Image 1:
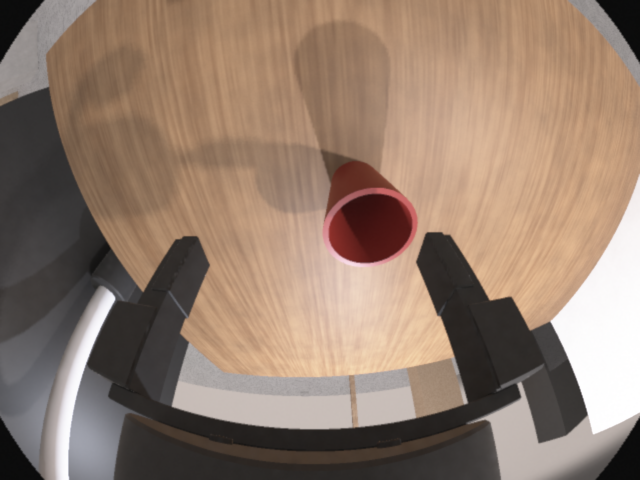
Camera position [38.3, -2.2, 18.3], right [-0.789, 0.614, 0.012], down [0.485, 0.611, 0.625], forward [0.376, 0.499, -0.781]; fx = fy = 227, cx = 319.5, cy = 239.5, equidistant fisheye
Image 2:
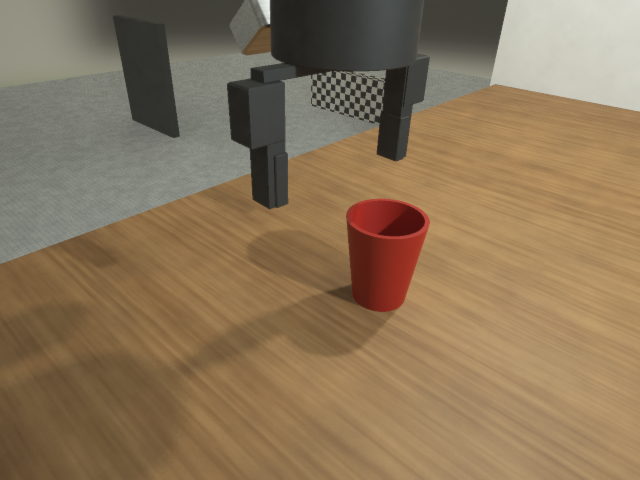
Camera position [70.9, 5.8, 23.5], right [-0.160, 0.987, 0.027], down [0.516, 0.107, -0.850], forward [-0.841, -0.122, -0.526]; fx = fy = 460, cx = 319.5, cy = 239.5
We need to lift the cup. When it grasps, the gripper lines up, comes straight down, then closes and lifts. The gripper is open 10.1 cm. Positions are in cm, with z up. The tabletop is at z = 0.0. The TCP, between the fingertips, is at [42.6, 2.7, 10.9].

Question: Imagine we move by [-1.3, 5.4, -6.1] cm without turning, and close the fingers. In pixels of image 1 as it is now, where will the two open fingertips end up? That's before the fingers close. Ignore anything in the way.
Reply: [303, 232] and [430, 230]

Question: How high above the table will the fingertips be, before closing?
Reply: 4.9 cm

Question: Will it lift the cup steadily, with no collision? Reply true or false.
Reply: true

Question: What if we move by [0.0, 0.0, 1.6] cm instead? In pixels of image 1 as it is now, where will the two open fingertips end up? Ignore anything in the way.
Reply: [192, 276] and [432, 273]

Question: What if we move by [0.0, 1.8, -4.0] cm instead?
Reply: [249, 226] and [408, 223]

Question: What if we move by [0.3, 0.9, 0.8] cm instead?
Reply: [211, 277] and [426, 273]

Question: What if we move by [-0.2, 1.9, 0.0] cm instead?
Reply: [236, 271] and [434, 267]
